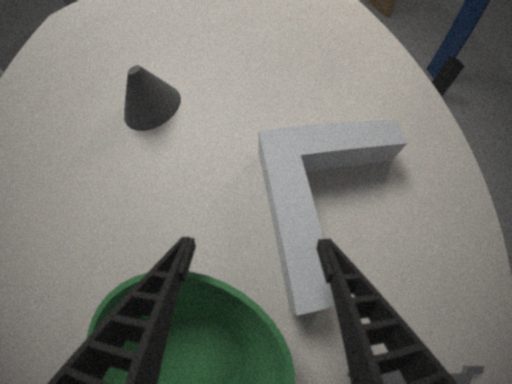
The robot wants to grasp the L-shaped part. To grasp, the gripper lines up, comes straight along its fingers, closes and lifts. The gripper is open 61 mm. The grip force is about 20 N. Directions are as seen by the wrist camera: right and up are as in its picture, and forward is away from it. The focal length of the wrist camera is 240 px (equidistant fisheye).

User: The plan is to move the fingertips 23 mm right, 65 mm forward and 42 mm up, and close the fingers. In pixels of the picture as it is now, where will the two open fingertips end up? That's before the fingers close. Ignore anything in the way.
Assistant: (246, 169) and (325, 171)

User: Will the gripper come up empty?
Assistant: No
